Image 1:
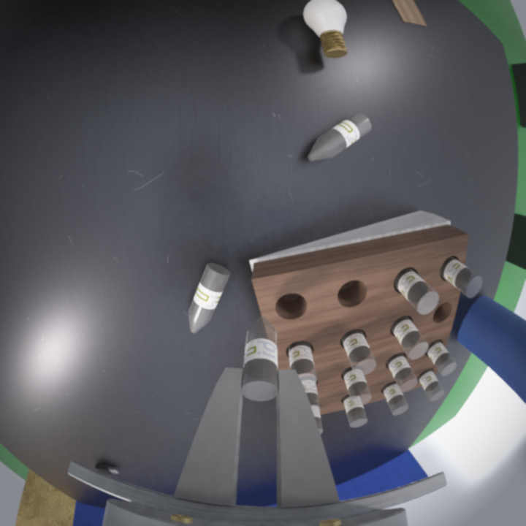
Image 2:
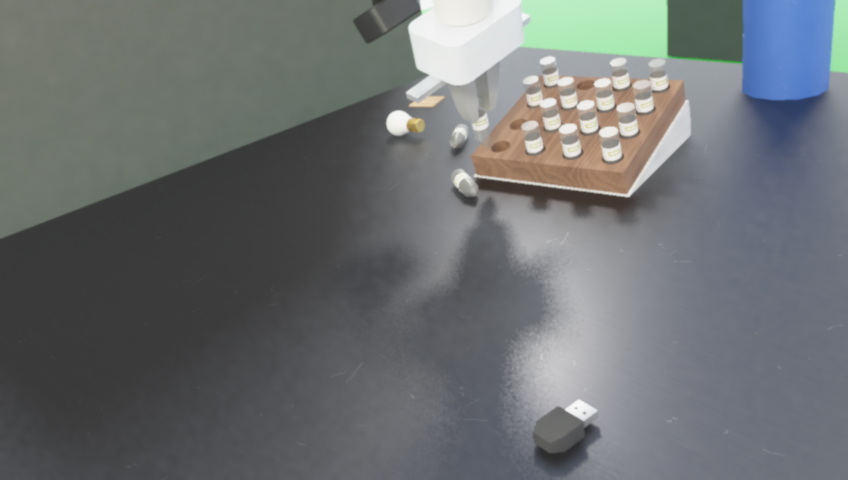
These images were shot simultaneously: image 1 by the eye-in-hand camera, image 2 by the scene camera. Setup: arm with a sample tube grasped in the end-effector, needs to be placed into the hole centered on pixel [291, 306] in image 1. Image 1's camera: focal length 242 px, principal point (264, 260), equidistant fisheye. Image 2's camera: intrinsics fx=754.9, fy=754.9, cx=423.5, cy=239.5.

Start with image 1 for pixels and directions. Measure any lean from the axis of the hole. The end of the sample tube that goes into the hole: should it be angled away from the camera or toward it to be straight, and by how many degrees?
Away from the camera, 2°

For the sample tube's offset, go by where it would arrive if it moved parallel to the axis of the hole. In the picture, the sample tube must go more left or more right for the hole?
More right

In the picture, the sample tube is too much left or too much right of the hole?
Too much left
